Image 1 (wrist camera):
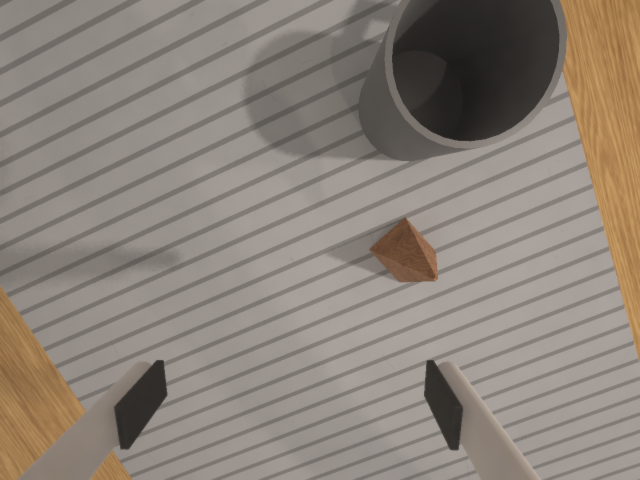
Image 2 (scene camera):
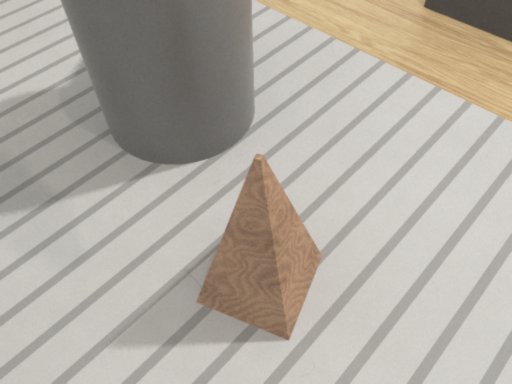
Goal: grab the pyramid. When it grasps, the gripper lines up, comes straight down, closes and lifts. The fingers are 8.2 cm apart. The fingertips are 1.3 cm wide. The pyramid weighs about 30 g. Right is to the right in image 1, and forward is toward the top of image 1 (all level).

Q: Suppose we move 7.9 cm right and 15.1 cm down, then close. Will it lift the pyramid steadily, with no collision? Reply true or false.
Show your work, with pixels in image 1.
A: Open fingertips: (358, 257) and (459, 257)
Their height above the table: 2.4 cm
Way in: clear.
The fingers overlap it by 5.5 cm from their tips.
Width at the pads: 4.1 cm
Once gripped, the pads press on it about 20° from head-on.
Weight: about 30 g
Center of mass: (409, 256), 0.0 cm horizontally from the middle of where it's gripped
The pads can hold that.
Answer: true
